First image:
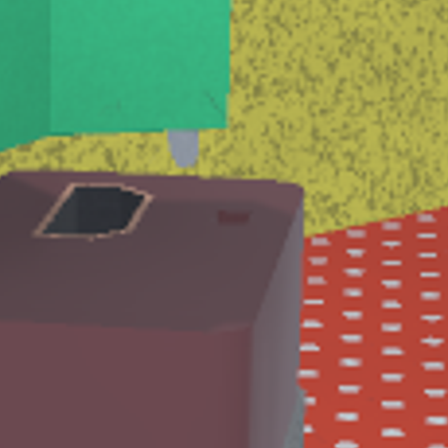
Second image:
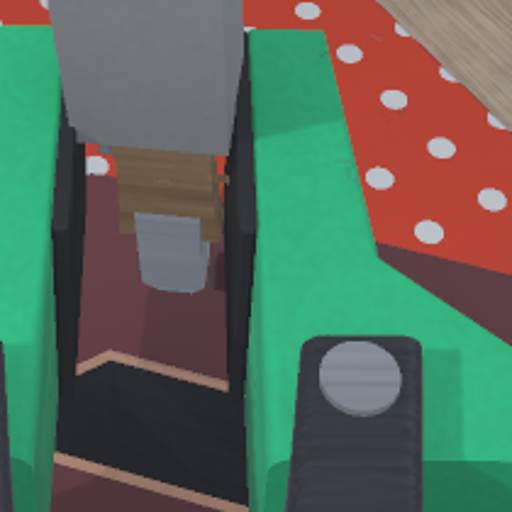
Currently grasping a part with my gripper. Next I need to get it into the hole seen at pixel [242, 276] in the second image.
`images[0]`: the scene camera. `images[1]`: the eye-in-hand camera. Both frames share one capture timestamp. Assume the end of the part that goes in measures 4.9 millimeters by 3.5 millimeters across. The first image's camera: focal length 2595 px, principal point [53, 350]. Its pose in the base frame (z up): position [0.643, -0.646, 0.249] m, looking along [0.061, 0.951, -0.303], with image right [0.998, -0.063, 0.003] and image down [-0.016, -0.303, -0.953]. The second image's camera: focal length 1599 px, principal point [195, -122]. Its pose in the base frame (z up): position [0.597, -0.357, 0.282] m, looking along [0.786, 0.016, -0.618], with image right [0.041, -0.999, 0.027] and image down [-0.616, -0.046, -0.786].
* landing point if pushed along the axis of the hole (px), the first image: [185, 206]
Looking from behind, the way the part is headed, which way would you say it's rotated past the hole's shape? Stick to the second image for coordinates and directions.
Counterclockwise.
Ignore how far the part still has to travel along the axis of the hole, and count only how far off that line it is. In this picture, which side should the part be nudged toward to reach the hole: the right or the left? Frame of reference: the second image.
It should be nudged toward the right.
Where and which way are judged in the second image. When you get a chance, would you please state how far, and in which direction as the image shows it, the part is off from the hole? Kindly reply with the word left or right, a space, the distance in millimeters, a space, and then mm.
left 5.3 mm
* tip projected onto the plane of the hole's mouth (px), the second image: [176, 319]
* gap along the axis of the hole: 5.0 mm
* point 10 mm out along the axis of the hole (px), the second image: [247, 197]
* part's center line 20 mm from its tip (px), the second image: [163, 133]
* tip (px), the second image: [177, 280]
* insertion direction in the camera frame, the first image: [0.00, 0.95, 0.30]
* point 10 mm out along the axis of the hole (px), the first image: [233, 132]
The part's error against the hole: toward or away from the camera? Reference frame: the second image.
Toward
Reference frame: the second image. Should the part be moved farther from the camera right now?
Yes
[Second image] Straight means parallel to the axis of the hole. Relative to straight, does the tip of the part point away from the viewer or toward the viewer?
away
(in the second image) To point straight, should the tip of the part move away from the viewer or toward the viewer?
toward
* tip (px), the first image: [186, 164]
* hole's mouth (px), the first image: [231, 217]
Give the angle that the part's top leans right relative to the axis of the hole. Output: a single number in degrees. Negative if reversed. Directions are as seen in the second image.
-4
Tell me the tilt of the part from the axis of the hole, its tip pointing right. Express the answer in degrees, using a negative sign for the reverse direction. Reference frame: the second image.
4
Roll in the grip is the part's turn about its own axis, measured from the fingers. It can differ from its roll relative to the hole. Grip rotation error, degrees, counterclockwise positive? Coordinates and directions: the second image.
-8°
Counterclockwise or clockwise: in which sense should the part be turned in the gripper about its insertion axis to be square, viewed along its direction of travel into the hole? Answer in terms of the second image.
Counterclockwise
